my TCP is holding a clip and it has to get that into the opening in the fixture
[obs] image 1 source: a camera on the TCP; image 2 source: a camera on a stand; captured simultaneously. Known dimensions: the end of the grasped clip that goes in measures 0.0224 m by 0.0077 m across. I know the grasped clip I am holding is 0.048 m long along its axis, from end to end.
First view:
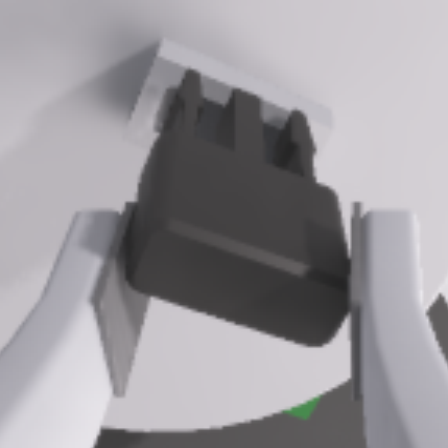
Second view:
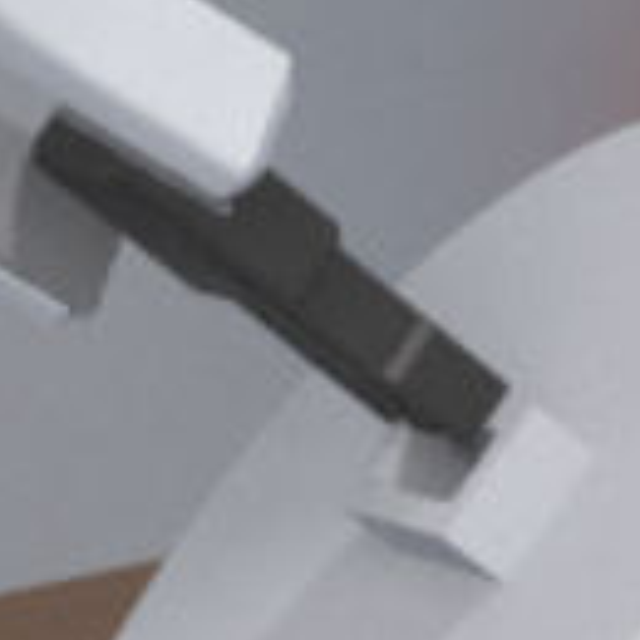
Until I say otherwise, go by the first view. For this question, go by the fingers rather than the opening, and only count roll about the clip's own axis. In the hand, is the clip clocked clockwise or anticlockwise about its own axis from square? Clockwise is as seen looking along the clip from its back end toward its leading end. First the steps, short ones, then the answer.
Across its leading end, its midline runs from [178, 88] to [296, 133]
Square in the fingers, that would run from [173, 115] to [302, 107]
So it's rolled about 27° clockwise
Answer: clockwise
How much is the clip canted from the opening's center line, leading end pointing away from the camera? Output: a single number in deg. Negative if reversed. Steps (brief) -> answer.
If it were straight, the clip would be seen about 23° from end-on
It's seen about 25° from end-on
Its back end leans 25 - 23 = 2° further from the camera, so its leading end points nearer to the camera
Answer: -2
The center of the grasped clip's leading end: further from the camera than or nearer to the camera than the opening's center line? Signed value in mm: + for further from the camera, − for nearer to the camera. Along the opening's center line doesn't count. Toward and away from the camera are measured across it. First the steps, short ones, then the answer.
The first view: leading end at [237, 111], opening at [226, 134]
The second view: leading end at [447, 405], opening at [432, 457]
Let g be the gap along the axis, d the offset away from the first view's camera, and s the offset to the right in the first view
s ≈ 1.1 mm
In the first view it looks -3.9 mm out along the axis: 0.42 g + 0.91 d - 0.01 s = -3.9
In the second view it looks 2.0 mm out along the axis: 0.94 g - 0.13 d - 0.32 s = 2.0
Solving: g = 1.8 mm, d = -5.1 mm
Answer: -5.1
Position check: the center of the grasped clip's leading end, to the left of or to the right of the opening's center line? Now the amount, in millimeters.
right, 1.1 mm
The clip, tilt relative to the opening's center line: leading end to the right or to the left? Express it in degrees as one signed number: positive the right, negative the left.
-4
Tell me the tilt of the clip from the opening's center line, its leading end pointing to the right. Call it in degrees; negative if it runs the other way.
-4
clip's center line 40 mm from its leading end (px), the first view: [241, 251]
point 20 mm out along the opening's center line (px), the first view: [216, 192]
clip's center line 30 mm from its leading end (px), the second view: [231, 231]
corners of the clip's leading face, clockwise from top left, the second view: [427, 363], [512, 385], [468, 449], [385, 423]
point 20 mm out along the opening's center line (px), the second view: [283, 342]
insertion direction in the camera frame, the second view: [0.77, 0.55, 0.33]
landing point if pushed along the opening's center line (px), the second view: [460, 415]
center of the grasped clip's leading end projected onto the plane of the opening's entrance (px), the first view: [238, 106]
